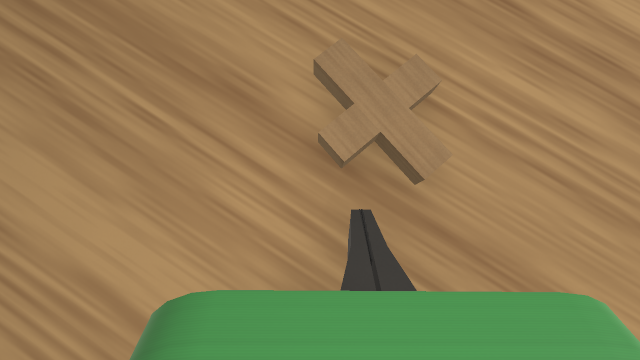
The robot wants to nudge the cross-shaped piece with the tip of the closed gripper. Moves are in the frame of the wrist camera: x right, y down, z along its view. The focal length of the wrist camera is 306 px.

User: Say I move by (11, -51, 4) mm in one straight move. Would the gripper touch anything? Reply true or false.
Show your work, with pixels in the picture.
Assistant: Path of the gripper's tip: (358, 223) to (383, 103)
Height above the table: 6 mm to 12 mm
After 31 mm, a finger hits the cross-shaped piece at (367, 142).
Answer: true
